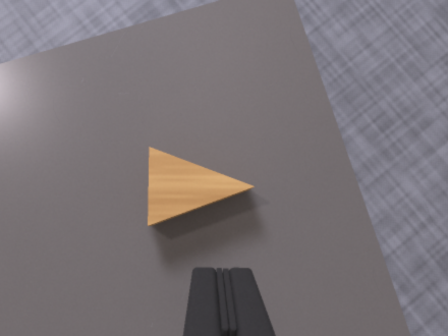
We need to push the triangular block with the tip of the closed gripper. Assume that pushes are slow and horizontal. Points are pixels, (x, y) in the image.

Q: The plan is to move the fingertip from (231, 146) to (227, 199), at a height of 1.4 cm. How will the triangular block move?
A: It slides, and turns clockwise by about 40° (seen from above).

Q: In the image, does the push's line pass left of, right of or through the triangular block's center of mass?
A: Right of it

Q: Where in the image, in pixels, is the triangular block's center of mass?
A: (184, 187)
